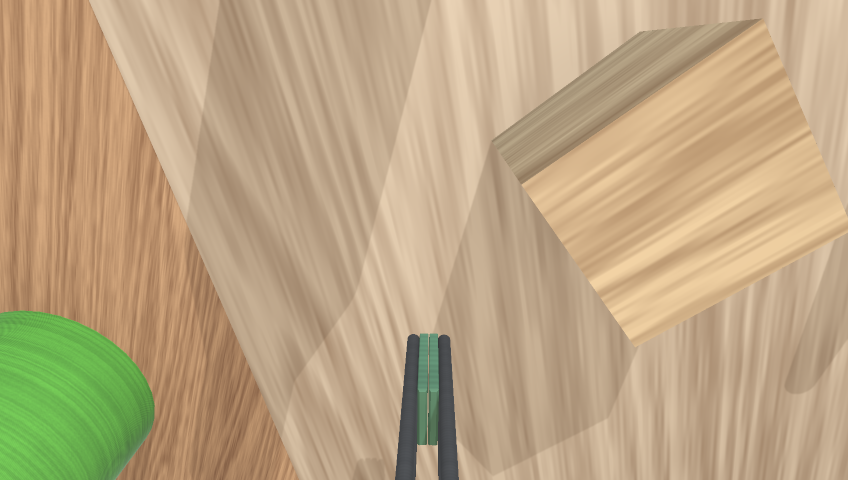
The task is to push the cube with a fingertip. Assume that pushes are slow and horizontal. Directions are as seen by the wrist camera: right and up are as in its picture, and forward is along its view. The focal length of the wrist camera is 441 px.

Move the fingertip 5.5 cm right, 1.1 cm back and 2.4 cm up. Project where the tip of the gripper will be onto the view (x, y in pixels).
(656, 273)

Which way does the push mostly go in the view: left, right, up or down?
right

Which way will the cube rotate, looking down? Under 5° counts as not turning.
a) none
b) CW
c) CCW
c

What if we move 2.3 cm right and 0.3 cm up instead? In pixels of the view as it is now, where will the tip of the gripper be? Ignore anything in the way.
(513, 348)

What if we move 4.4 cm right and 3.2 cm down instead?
(593, 478)

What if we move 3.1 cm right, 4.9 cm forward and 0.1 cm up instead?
(508, 321)
